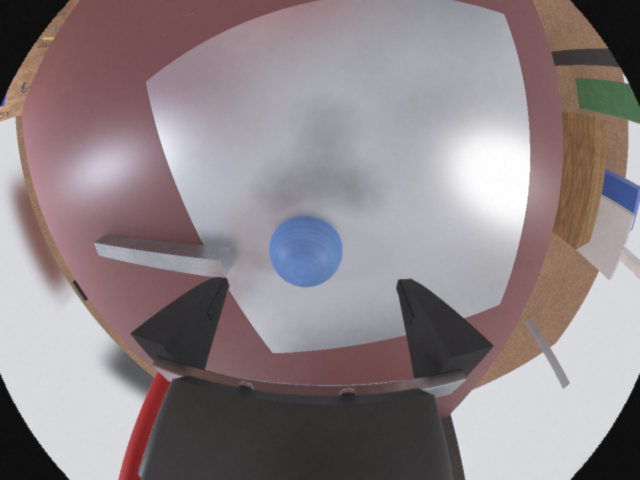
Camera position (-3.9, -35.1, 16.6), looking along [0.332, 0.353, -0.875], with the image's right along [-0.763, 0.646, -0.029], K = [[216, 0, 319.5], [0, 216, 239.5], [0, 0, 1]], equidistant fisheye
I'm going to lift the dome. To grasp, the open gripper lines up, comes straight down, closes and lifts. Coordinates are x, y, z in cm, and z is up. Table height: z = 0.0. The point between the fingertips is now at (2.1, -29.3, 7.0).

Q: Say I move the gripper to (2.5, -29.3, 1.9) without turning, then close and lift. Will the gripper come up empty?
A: Yes

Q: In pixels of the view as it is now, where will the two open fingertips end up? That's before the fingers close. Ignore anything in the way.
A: (248, 243) and (376, 244)
